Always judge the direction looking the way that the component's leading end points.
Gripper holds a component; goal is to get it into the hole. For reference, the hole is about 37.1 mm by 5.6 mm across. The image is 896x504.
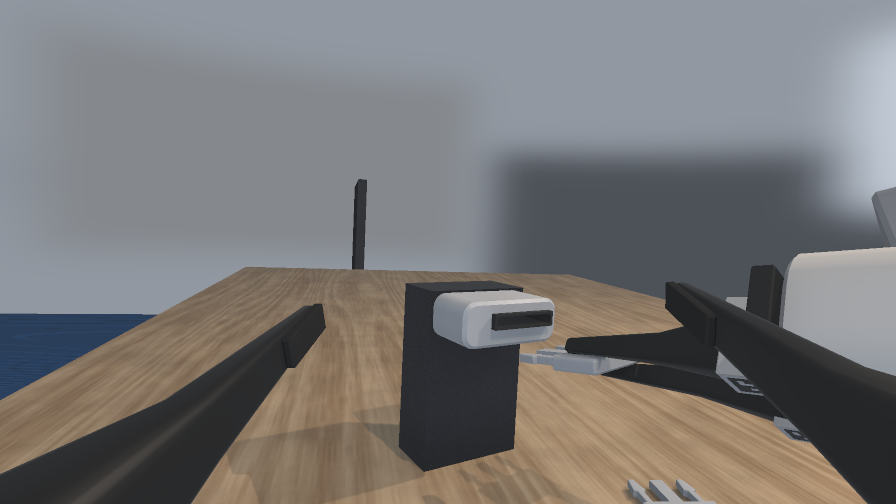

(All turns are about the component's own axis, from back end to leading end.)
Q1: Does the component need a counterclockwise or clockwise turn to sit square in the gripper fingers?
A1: clockwise

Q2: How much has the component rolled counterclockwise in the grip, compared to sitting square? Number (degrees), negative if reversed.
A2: 31
